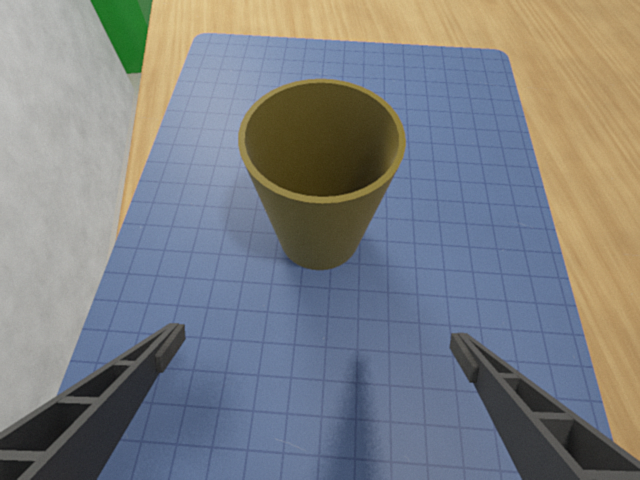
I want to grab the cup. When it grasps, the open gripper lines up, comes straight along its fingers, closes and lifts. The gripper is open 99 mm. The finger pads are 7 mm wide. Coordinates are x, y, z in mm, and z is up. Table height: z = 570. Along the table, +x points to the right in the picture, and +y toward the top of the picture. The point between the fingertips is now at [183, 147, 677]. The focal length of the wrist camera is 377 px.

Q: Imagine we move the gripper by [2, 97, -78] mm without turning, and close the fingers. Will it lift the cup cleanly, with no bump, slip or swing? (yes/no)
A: yes

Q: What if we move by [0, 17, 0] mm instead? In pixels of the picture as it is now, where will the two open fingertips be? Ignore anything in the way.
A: [193, 288] and [442, 296]
